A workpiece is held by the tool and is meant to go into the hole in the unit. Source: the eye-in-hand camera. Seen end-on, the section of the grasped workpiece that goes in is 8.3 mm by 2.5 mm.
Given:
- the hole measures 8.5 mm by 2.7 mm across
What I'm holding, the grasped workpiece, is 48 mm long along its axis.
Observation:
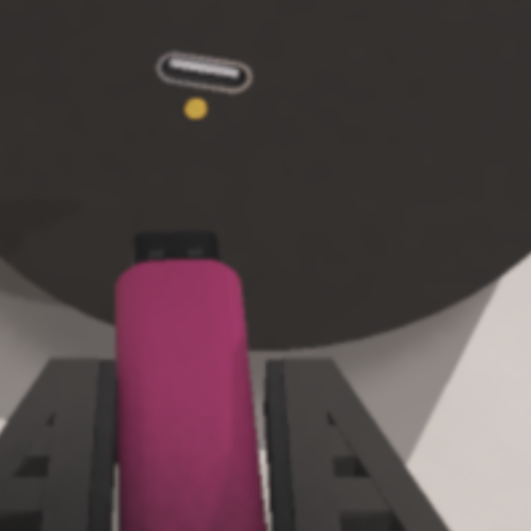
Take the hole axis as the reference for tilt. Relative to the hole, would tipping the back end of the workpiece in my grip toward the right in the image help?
No
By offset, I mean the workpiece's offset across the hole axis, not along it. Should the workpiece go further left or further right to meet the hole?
right
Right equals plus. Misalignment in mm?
-3.4 mm
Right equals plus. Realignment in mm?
3.4 mm
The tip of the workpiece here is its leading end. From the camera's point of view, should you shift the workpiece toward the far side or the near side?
The near side
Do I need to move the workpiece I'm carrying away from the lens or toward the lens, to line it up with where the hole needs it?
I need to move it toward the lens.
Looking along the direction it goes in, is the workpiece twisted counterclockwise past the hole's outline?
Yes.
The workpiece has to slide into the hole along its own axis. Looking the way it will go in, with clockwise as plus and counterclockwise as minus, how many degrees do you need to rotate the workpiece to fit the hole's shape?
+11.6°
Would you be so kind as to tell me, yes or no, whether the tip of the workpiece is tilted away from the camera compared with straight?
No
